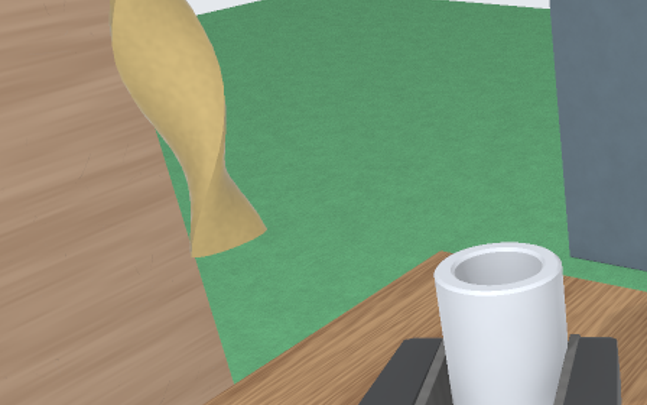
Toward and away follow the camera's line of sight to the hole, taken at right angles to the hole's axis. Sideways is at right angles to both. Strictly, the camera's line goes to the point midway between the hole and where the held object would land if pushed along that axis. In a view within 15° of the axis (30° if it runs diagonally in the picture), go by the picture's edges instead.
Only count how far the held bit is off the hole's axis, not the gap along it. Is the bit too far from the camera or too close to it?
Too close to the camera, by 0.8 mm.

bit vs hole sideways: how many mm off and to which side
28.8 mm, left

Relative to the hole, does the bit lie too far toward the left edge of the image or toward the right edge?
It lies too far toward the left edge.

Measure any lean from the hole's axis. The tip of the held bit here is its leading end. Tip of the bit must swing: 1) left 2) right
1
